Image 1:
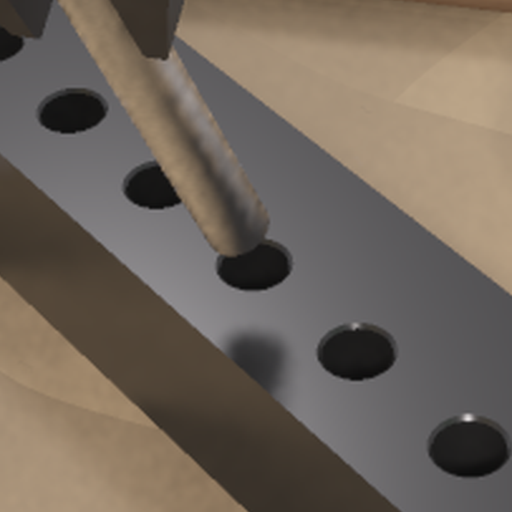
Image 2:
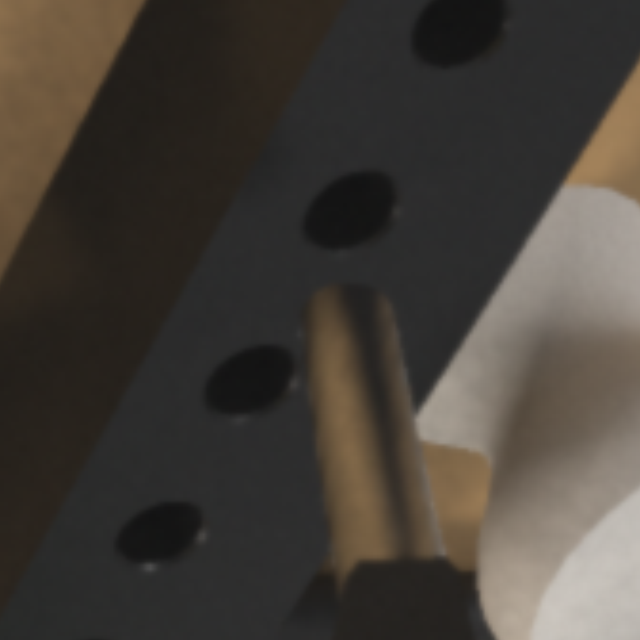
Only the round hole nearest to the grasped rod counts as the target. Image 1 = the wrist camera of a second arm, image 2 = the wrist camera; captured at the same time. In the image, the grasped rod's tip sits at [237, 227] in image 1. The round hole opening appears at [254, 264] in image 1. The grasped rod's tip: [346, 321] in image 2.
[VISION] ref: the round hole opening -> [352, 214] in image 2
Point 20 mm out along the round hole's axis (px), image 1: [244, 127]
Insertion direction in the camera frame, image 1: [0.03, 0.75, 0.66]
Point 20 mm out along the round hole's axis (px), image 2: [465, 380]
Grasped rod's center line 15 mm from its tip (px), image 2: [367, 446]
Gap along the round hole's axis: 0.0102 m
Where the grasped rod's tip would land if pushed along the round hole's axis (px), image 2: [293, 238]
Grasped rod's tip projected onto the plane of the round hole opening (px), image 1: [243, 295]
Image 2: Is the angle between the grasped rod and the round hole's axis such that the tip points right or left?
Right
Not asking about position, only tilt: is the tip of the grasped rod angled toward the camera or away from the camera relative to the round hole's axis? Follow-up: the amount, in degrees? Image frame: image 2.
15.8° away
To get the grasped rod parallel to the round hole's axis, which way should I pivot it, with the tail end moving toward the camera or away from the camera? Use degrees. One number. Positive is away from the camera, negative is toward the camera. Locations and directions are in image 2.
15.8
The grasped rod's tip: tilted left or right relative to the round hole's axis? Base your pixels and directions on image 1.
Right
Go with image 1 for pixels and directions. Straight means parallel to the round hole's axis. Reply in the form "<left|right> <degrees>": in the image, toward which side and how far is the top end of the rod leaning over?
left 15.8
